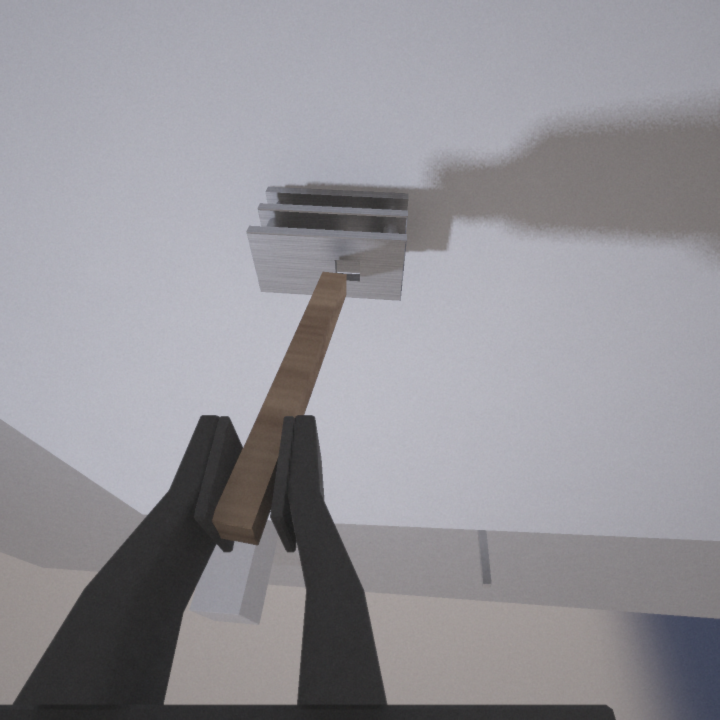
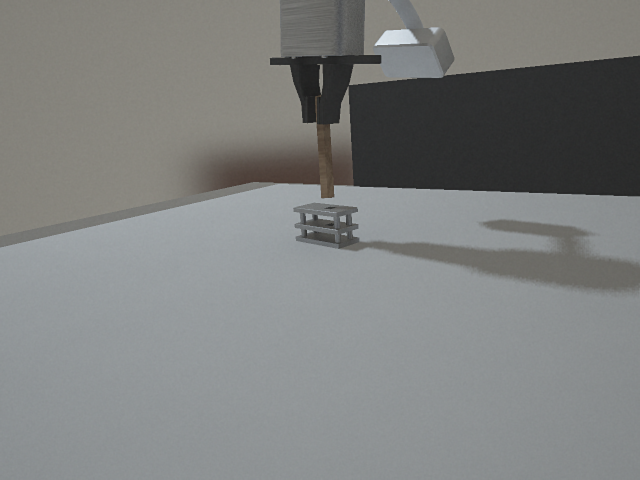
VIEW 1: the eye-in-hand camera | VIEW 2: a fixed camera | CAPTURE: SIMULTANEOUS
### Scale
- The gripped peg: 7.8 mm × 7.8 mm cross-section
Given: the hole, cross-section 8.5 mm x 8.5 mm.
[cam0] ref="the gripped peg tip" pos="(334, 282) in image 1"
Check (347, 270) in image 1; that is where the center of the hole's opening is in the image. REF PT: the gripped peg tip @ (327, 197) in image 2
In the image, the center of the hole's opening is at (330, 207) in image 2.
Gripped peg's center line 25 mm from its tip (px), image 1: (315, 332)
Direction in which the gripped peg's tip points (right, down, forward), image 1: [0.18, -0.69, 0.70]
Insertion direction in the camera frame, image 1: [0.10, -0.76, 0.64]
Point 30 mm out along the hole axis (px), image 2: (327, 172)
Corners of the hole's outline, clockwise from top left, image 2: (323, 208), (330, 206), (337, 207), (330, 209)
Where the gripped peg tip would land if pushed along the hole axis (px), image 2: (328, 207)
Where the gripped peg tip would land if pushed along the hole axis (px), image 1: (338, 267)
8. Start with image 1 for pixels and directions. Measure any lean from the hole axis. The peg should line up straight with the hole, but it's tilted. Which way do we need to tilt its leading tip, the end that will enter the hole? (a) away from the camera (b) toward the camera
b
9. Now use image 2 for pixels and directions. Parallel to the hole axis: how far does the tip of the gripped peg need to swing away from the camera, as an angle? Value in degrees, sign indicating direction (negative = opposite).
7
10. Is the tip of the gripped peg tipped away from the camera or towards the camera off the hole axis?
Towards
